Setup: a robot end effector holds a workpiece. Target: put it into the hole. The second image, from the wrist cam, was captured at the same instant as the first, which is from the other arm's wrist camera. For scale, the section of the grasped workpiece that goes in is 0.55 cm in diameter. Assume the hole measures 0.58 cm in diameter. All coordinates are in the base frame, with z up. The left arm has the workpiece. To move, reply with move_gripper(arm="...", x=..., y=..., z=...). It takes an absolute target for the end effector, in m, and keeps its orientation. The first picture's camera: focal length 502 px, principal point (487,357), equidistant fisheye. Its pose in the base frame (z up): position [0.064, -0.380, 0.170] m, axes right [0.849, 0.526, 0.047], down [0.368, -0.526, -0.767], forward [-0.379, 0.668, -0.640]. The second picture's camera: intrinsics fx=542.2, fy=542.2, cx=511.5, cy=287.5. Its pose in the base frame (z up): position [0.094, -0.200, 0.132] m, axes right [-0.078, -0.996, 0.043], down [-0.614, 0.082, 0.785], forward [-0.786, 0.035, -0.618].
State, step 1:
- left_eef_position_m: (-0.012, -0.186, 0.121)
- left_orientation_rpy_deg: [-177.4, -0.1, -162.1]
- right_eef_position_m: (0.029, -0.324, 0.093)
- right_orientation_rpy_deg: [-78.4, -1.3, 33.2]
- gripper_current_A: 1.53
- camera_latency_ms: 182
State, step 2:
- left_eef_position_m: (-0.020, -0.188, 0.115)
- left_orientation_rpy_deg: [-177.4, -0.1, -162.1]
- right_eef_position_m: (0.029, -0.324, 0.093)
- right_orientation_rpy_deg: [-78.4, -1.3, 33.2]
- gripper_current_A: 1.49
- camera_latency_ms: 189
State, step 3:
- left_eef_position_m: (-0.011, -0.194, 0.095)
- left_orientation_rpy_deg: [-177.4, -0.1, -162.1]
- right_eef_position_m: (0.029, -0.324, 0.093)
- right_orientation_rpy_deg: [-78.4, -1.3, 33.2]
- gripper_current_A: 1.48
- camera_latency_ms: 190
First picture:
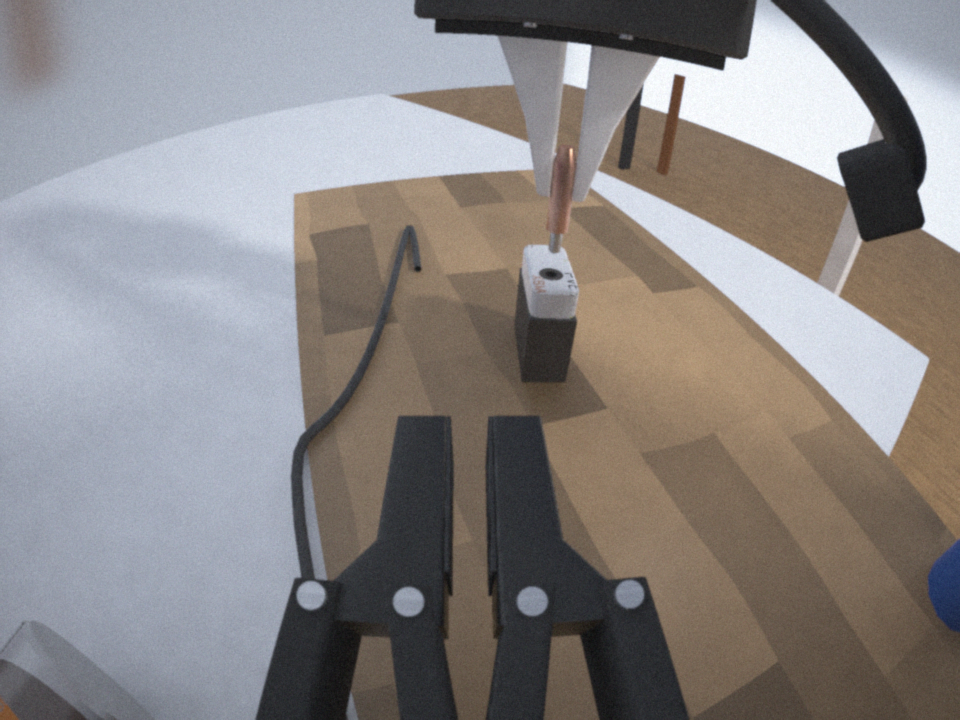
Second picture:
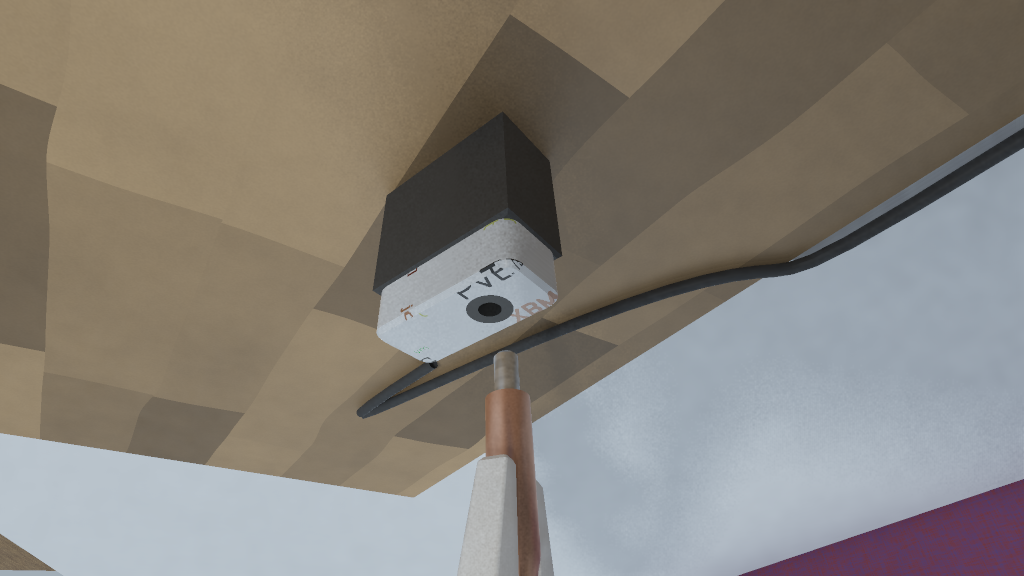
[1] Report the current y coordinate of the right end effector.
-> -0.324
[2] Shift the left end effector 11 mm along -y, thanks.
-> move_gripper(arm="left", x=-0.011, y=-0.205, z=0.095)
